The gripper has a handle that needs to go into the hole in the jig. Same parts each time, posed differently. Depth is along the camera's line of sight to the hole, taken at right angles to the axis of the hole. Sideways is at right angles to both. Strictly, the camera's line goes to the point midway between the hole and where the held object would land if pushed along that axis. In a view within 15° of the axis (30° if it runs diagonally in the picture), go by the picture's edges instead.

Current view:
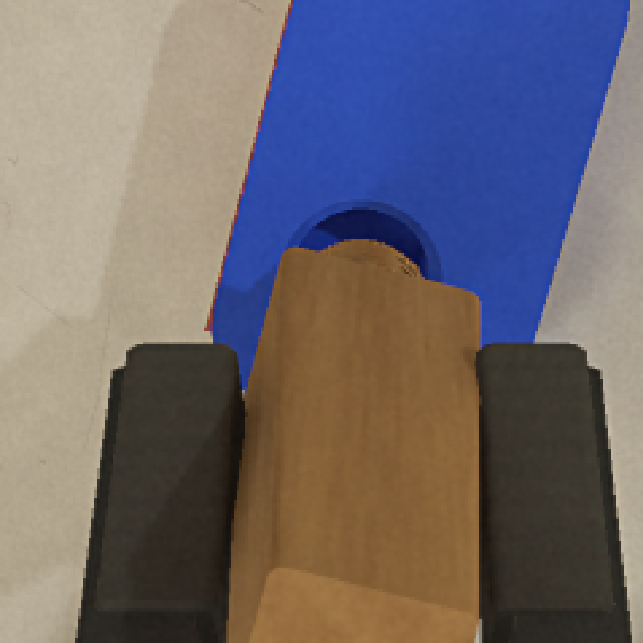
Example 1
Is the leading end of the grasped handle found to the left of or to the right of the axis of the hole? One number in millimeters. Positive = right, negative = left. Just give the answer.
0
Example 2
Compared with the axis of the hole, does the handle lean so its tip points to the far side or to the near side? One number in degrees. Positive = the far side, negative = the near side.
0
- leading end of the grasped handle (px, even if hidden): (360, 304)

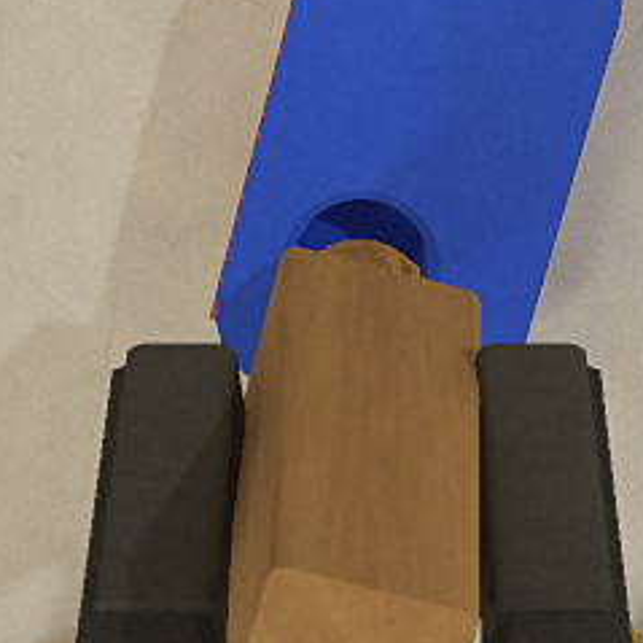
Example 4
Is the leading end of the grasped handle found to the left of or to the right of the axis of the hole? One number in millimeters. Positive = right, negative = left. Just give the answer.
0
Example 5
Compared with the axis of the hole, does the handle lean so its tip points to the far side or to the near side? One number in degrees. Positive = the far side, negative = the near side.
0
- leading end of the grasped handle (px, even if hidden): (360, 304)

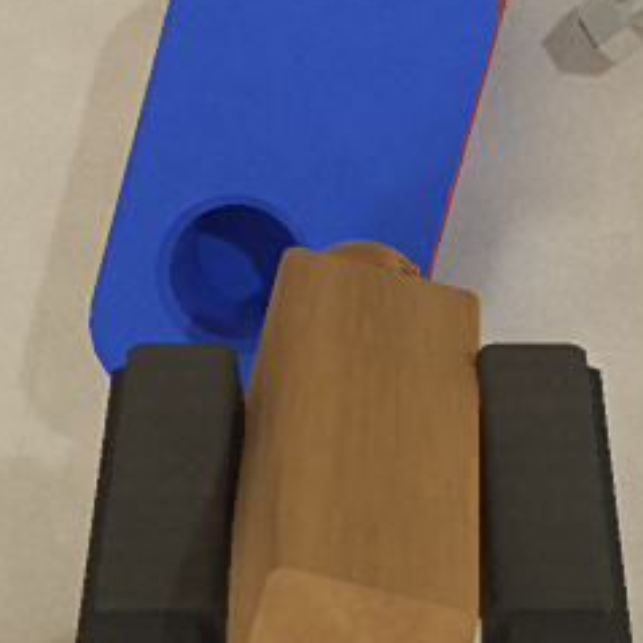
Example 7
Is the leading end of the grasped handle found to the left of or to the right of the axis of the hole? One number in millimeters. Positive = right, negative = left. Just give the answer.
14
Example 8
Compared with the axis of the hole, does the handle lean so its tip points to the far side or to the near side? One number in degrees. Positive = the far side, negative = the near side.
-2
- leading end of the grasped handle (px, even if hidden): (360, 304)

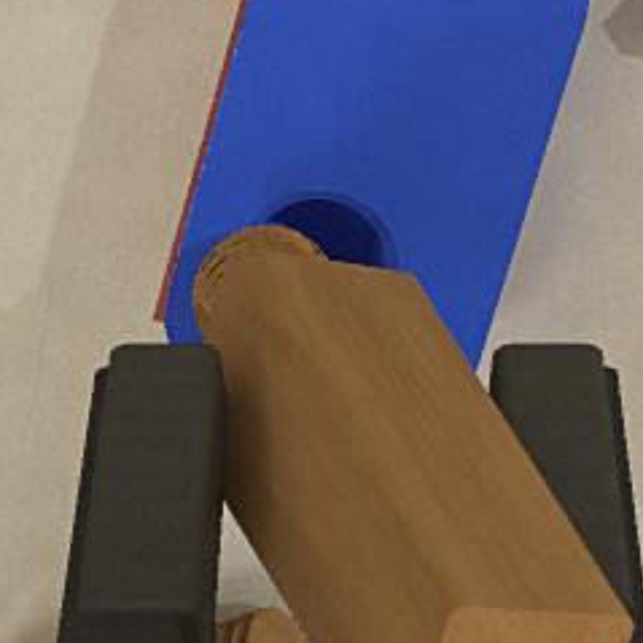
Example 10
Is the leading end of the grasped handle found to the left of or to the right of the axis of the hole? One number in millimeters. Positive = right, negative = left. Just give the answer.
-6
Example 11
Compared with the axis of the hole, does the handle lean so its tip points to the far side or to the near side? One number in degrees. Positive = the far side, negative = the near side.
-3
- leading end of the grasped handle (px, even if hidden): (260, 289)

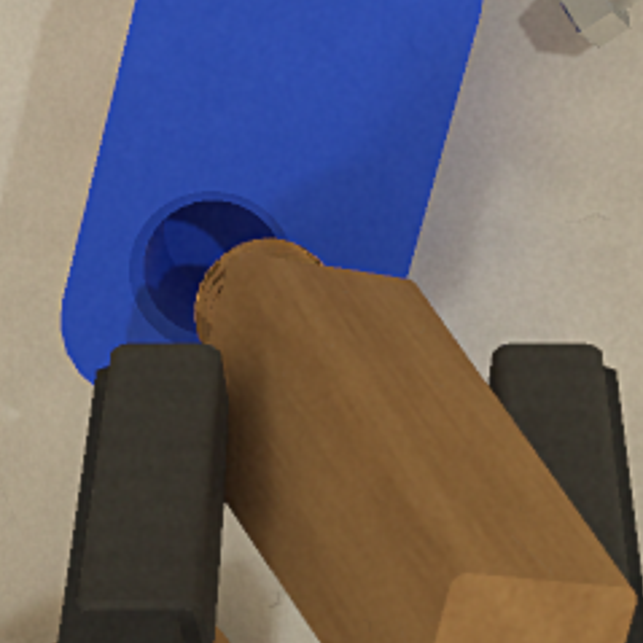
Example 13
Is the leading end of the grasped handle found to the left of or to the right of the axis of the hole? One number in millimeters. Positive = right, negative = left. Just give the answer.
6
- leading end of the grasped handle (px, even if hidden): (262, 303)

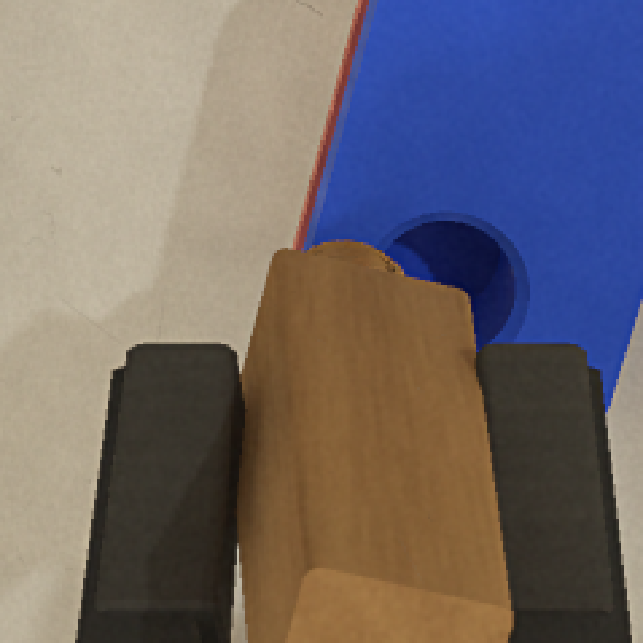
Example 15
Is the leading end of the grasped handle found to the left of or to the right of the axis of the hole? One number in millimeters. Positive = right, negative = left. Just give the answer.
-12
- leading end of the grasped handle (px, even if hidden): (342, 305)

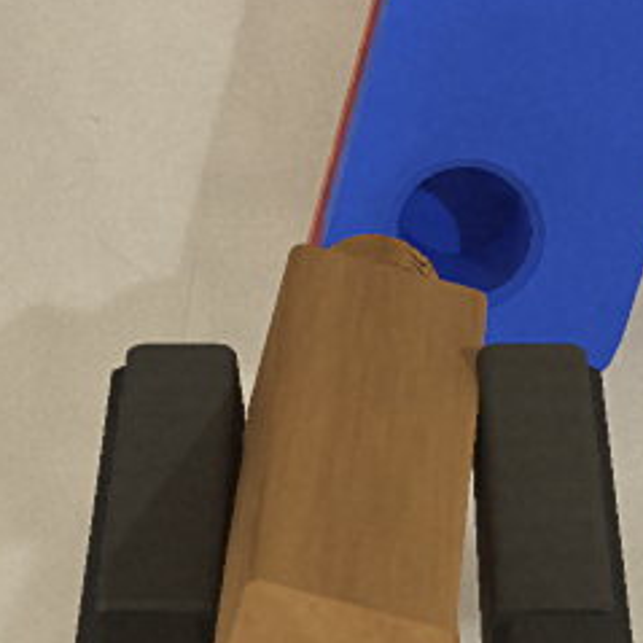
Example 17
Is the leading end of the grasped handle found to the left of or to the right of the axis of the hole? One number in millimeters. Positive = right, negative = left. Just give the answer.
-11
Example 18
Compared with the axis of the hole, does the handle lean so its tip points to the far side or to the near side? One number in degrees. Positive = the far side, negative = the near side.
1
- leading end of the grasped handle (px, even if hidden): (373, 298)

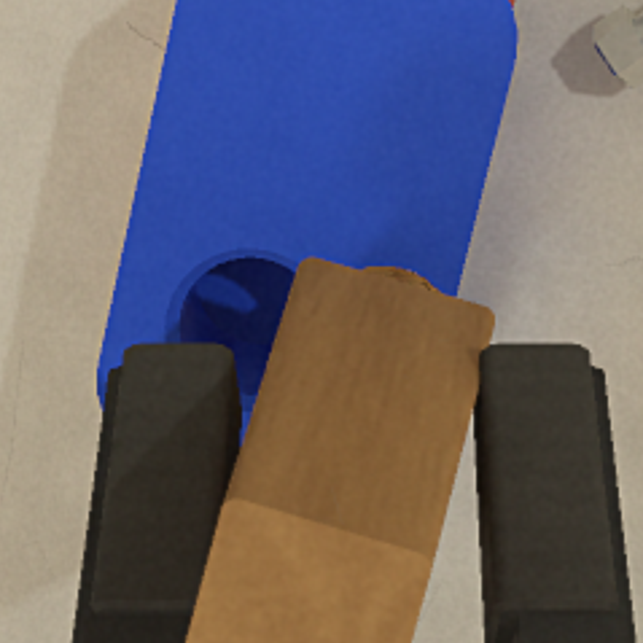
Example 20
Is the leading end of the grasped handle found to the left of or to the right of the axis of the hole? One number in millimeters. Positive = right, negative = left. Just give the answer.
15
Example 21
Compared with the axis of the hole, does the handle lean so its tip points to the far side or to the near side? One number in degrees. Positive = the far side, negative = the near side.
5
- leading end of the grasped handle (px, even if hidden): (386, 333)
